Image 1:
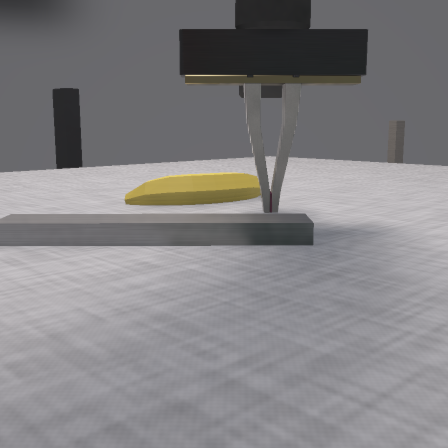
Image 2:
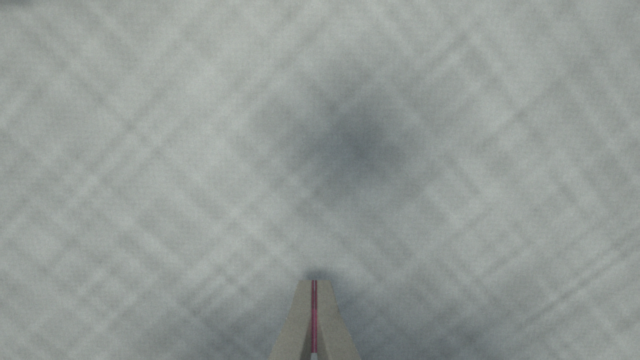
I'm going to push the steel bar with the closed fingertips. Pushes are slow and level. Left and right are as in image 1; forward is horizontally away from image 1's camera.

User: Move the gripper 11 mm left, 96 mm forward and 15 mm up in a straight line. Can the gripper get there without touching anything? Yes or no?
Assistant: Yes
